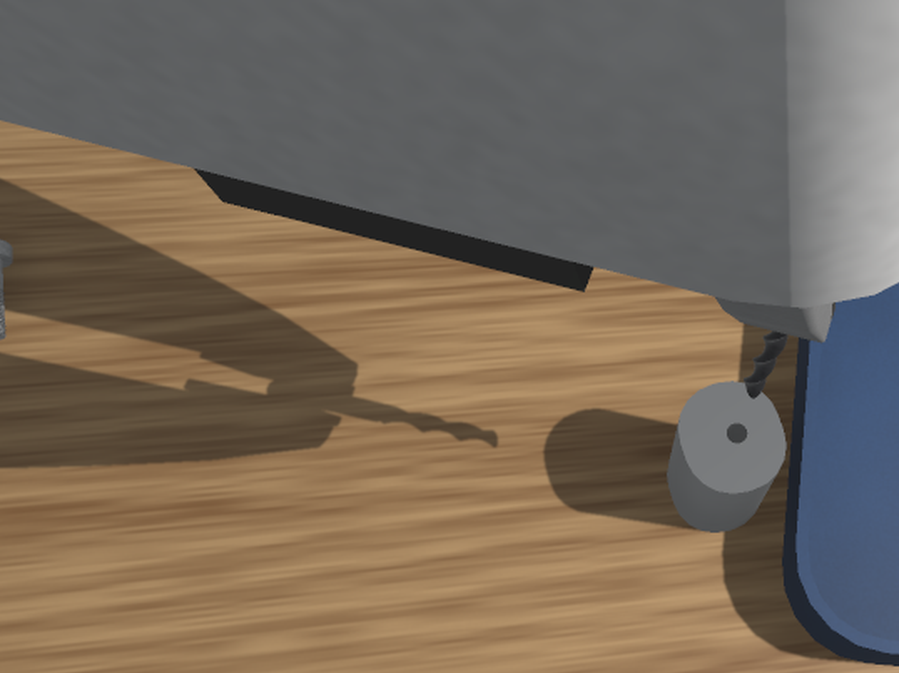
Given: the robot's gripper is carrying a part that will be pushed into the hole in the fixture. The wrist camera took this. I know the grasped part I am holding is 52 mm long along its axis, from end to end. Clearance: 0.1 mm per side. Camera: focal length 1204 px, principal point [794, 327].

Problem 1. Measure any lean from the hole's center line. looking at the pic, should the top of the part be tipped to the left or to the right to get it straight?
left
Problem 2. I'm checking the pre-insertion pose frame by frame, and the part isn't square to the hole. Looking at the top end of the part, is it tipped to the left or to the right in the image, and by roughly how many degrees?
To the right, about 2°
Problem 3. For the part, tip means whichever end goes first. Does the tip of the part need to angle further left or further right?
Further right
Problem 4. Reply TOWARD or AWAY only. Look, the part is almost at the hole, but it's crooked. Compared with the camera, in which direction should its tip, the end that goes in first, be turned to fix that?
AWAY
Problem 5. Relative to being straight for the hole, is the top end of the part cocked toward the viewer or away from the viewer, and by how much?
Away from the viewer, 2°
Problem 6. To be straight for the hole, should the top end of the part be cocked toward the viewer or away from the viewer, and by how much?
Toward the viewer, 2°
